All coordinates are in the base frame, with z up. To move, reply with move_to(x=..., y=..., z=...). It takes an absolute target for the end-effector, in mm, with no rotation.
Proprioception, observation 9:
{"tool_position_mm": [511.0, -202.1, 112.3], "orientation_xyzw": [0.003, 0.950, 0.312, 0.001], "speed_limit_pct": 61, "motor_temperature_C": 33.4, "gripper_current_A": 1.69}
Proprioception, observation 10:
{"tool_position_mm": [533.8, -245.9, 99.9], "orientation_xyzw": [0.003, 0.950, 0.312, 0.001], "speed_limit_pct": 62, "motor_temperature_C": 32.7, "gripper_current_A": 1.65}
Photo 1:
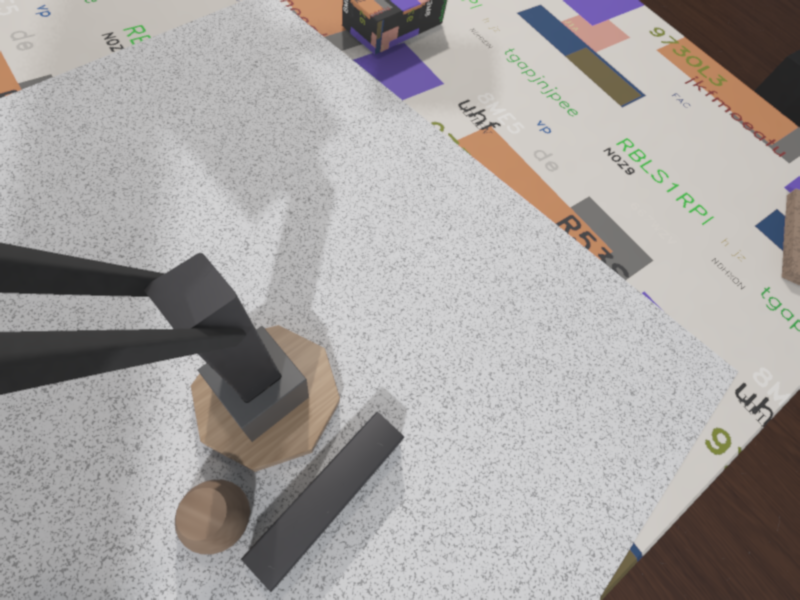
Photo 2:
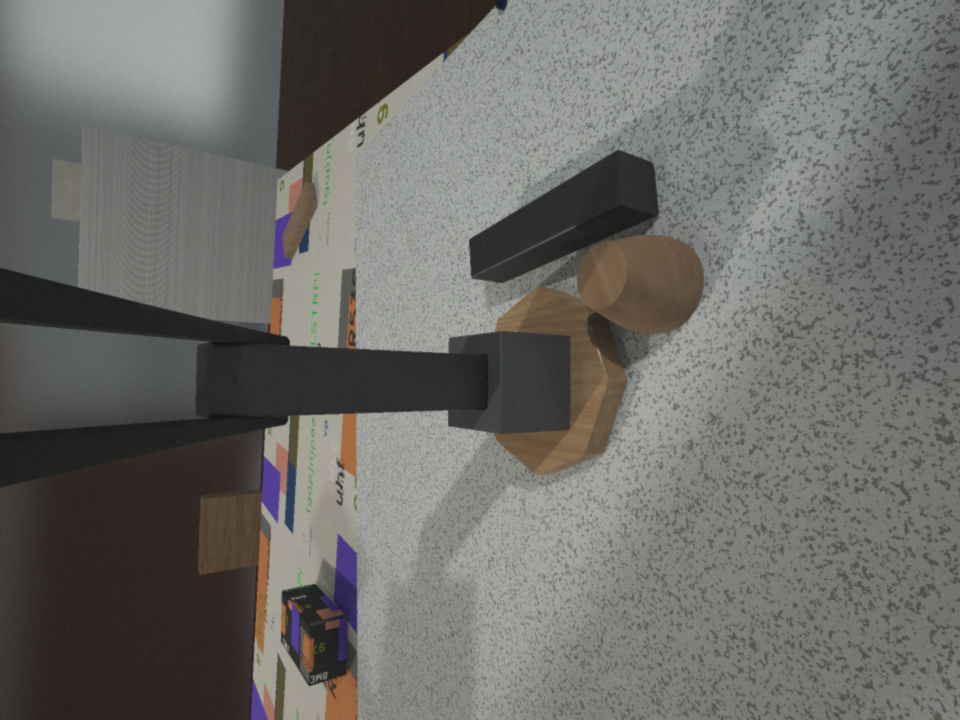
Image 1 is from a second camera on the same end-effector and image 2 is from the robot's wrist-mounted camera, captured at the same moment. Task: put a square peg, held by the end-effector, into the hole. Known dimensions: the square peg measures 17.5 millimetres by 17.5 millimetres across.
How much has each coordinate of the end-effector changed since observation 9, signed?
[22.8, -43.8, -12.4]

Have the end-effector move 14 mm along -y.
move_to(x=533.8, y=-259.9, z=99.9)

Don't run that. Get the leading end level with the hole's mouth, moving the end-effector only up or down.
move_to(x=533.8, y=-245.9, z=99.1)
